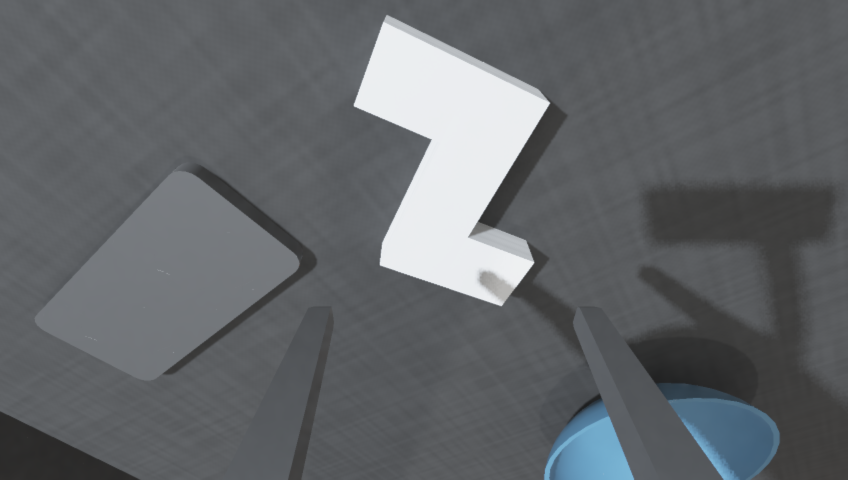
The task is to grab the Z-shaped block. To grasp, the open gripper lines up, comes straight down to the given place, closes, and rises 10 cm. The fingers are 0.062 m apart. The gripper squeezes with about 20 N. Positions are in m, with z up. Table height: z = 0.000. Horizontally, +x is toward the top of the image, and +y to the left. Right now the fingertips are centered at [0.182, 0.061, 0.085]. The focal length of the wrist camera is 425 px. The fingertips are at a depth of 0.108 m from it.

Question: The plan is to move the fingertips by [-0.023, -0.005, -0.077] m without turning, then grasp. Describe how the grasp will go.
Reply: It's held firmly, and lifts cleanly.

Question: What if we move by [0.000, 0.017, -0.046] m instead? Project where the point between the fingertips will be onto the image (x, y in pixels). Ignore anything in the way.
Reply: [394, 219]

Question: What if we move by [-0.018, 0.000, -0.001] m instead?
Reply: [451, 358]

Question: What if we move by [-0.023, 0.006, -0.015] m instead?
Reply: [430, 333]

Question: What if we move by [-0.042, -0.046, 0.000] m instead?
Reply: [596, 409]
